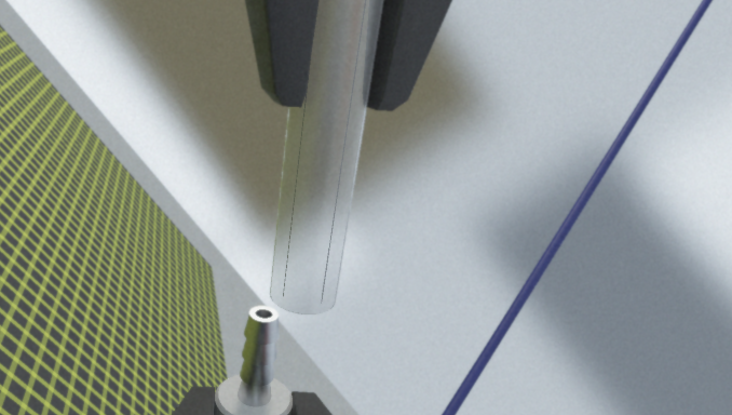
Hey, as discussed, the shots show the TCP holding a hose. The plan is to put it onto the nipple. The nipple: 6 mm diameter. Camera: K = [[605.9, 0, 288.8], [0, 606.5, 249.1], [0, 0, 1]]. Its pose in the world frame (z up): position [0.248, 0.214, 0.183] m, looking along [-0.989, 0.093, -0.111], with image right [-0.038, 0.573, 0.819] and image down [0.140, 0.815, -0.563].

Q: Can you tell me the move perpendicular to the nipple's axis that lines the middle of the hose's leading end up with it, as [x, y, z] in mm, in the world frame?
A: [-0.4, -4.1, -4.2]

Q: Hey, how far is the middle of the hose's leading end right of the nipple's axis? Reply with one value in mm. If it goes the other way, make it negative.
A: 5.9

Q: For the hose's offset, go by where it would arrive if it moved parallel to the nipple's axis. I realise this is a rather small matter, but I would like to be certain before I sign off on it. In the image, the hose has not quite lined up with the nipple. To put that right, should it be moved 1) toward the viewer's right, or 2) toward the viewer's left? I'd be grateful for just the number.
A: 2

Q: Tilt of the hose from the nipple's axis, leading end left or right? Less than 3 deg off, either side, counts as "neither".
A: neither

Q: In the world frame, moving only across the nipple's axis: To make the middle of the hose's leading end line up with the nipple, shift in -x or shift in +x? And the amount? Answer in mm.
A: 0.4 mm -x

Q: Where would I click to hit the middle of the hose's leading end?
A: (302, 297)

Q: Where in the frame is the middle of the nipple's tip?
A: (263, 313)

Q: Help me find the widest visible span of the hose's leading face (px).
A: 67

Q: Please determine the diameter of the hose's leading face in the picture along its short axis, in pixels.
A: 33

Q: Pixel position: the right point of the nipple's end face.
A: (278, 315)

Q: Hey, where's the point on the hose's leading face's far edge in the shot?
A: (303, 282)

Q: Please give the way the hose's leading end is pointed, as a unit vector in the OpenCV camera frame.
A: [-0.10, 0.90, 0.43]

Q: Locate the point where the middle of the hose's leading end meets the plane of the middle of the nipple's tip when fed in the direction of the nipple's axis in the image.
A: (299, 320)

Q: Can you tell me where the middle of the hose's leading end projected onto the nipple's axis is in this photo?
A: (266, 291)
